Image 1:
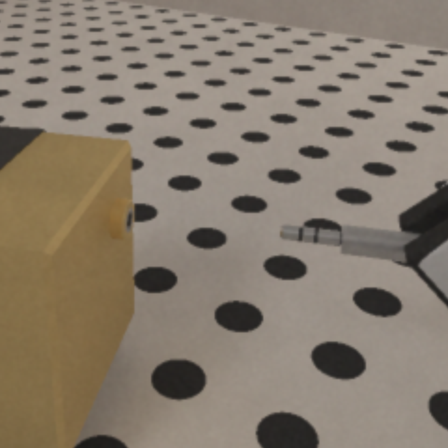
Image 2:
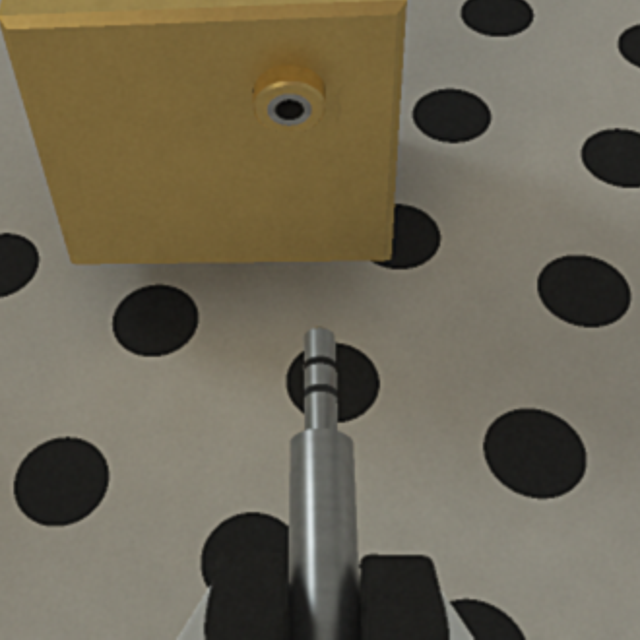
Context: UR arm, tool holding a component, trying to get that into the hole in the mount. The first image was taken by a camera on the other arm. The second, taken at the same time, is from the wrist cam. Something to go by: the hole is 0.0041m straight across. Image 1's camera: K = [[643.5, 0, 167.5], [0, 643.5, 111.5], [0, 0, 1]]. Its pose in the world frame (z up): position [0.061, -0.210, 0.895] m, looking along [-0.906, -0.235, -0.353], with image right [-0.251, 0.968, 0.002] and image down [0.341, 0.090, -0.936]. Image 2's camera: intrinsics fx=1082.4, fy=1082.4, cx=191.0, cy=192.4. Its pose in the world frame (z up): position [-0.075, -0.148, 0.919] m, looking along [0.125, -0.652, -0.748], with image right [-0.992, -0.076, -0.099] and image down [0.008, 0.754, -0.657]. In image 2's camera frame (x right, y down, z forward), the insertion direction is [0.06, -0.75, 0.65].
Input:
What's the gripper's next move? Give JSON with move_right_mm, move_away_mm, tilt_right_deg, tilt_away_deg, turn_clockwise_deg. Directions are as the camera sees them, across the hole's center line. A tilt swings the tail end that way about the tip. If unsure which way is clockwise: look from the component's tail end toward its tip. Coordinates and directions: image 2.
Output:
{"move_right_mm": -3.4, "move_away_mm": 0.1, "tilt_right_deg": 0, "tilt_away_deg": 0, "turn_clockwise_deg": 0}
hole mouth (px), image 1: x=129, y=220
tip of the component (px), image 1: x=280, y=231
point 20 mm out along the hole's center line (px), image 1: x=210, y=230
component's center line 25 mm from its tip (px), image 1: x=391, y=245
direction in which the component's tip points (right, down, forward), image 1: [-0.97, -0.08, 0.22]
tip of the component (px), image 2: x=319, y=332
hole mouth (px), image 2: x=289, y=109
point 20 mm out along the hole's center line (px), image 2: x=289, y=223
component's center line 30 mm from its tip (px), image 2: x=324, y=595
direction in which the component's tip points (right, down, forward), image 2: [0.06, -0.75, 0.65]
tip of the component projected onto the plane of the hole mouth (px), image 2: x=314, y=108
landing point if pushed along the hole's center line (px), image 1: x=133, y=213
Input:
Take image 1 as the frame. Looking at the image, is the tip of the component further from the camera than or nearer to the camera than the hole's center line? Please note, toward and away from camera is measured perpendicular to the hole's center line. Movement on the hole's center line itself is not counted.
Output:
further
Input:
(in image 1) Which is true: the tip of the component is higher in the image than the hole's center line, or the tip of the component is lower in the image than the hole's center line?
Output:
higher
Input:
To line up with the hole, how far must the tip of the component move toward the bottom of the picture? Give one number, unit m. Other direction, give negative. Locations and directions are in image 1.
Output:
0.002
